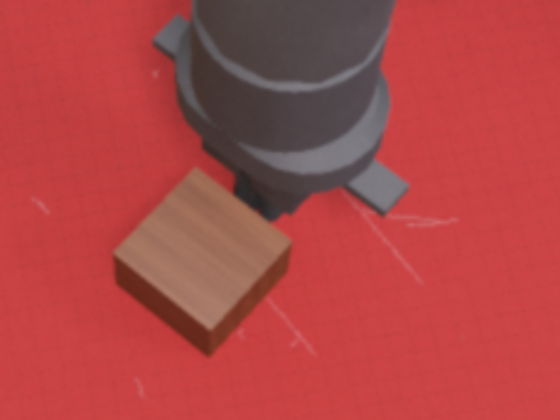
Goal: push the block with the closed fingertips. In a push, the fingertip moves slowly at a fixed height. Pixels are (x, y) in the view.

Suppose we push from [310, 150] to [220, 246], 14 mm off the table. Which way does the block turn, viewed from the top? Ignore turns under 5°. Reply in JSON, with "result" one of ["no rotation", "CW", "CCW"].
{"result": "no rotation"}
